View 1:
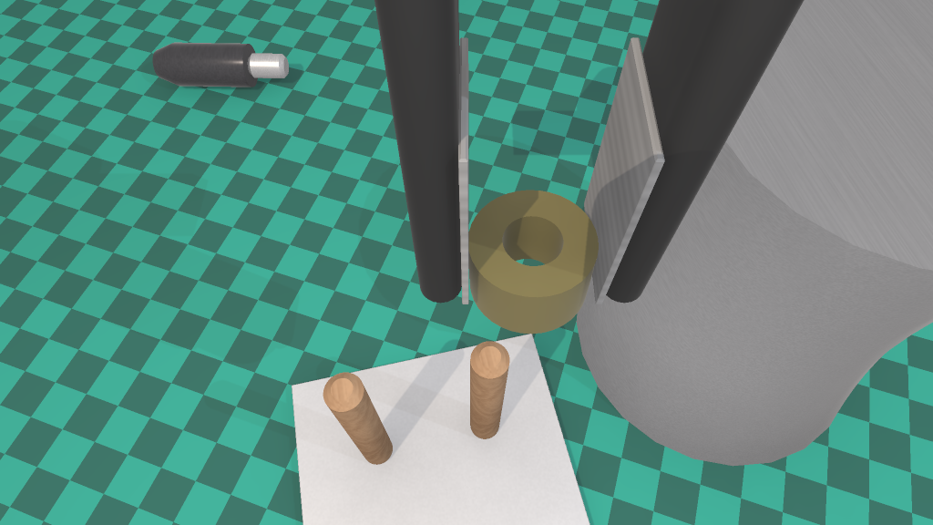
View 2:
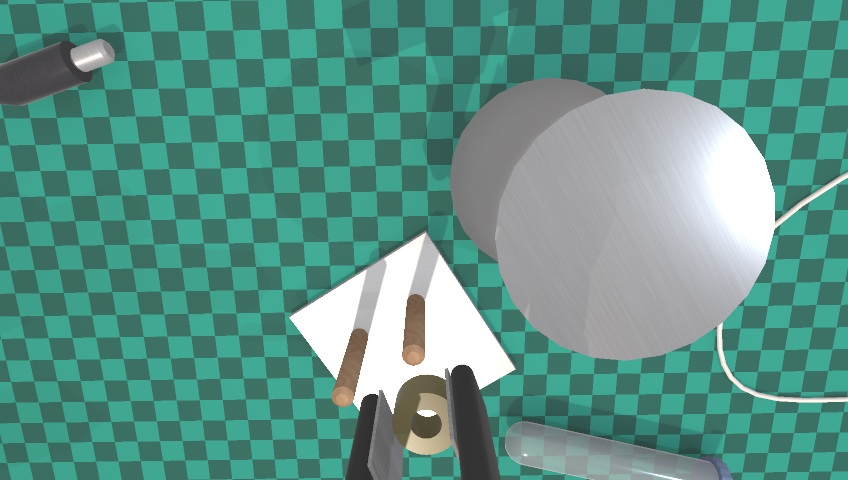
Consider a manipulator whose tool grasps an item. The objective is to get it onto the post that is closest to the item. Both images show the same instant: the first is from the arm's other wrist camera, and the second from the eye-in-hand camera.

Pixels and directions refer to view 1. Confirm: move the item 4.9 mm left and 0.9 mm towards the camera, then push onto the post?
No. Tilt the item's back end 3° towards the camera, pivoting on its leading end. Then make that move, and push it straight on.
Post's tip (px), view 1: (490, 356)
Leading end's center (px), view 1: (528, 281)
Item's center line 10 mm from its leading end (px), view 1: (532, 245)
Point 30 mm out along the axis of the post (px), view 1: (495, 287)
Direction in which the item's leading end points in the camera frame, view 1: [0.02, 0.54, 0.84]
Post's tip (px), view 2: (413, 357)
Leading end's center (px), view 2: (427, 403)
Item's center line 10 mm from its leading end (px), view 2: (426, 421)
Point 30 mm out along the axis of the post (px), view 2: (411, 405)
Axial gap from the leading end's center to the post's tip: 31.9 mm
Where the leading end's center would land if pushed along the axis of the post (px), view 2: (426, 352)
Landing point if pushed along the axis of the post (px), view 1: (514, 355)
